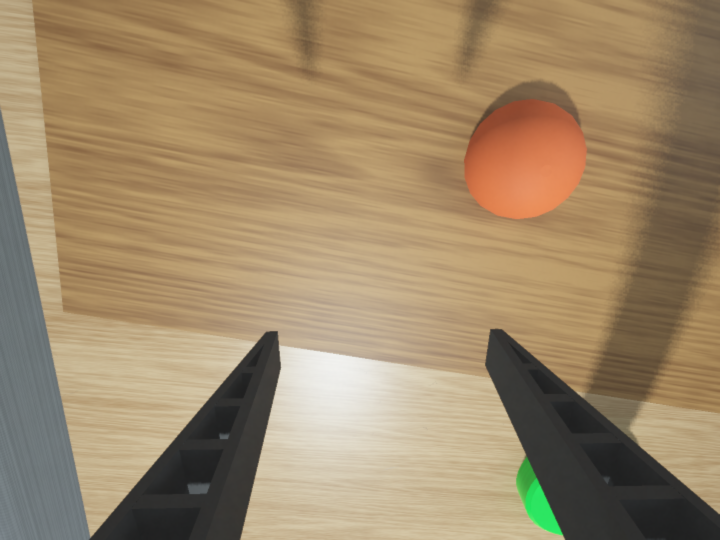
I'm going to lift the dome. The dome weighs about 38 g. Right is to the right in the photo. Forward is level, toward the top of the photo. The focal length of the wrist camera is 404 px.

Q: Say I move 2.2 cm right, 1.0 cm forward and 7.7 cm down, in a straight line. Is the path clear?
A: Yes.

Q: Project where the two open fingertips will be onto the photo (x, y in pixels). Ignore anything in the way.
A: (348, 242) and (485, 241)

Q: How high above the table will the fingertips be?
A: 3.6 cm

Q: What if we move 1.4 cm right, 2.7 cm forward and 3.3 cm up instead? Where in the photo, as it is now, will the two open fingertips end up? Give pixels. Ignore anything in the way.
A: (307, 332) and (607, 328)

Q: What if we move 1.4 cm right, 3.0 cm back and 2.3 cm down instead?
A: (329, 379) and (495, 377)

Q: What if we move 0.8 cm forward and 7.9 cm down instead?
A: (304, 245) and (440, 244)

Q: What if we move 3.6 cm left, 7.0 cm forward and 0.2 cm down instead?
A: (122, 119) and (383, 119)

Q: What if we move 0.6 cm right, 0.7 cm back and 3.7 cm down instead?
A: (310, 312) and (472, 311)

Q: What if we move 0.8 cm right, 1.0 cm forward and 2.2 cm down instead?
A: (308, 291) and (494, 289)

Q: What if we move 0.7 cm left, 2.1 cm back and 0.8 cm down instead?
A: (268, 387) and (454, 384)

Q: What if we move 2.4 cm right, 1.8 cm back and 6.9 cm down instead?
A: (352, 299) and (487, 298)
